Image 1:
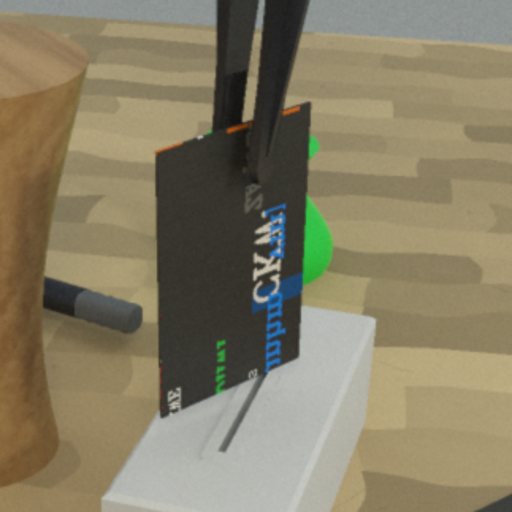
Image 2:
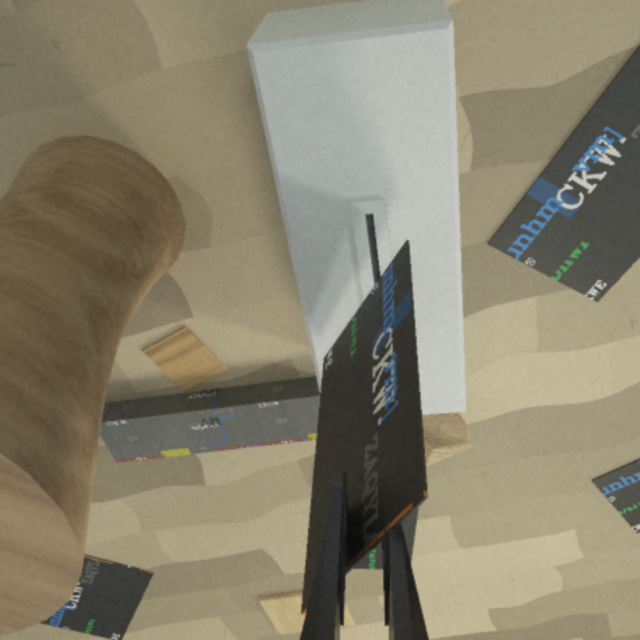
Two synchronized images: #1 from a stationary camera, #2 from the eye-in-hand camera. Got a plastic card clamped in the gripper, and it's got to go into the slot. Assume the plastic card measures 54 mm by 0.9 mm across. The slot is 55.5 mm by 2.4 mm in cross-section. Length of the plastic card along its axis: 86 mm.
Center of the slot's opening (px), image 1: (246, 405)
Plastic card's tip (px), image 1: (231, 387)
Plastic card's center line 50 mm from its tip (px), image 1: (234, 242)
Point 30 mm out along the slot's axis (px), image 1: (251, 318)
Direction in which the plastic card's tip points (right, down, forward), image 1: [0.00, 0.83, 0.56]
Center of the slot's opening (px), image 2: (378, 292)
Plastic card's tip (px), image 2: (363, 303)
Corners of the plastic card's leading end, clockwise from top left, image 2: (404, 242), (406, 243), (327, 356), (325, 355)
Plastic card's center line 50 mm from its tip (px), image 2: (360, 428)
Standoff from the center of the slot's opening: 6 mm
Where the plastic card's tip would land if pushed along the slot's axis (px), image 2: (363, 293)
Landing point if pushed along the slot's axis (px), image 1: (230, 402)
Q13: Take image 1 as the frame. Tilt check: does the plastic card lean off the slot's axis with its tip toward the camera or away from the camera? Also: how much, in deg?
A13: Away, 4.1°
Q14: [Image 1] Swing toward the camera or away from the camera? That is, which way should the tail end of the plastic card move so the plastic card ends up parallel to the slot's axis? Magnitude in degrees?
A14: Away, 4.1°
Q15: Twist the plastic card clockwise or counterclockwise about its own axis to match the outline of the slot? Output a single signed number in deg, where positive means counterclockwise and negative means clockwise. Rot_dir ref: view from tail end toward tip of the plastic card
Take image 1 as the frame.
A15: 35.2
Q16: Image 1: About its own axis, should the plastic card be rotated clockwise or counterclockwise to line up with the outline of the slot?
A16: Counterclockwise
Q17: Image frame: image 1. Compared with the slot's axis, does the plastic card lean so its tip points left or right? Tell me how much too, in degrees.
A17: Right, 1.8°
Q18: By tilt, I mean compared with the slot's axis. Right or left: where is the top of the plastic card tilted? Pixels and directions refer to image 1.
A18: left
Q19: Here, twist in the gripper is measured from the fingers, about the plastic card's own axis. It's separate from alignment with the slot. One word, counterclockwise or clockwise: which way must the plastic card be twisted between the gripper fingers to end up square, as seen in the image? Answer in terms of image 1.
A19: counterclockwise
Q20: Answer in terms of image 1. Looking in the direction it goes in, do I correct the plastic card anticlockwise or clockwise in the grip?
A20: anticlockwise
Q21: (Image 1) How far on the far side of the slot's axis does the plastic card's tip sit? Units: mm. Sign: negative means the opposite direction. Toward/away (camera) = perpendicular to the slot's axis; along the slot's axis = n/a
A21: 1
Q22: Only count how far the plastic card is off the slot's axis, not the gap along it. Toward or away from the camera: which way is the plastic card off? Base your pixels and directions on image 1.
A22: Away from the camera
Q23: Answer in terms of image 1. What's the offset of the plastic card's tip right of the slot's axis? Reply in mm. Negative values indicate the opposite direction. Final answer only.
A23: -5
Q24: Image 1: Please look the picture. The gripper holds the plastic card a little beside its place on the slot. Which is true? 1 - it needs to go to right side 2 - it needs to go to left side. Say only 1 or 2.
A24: 1
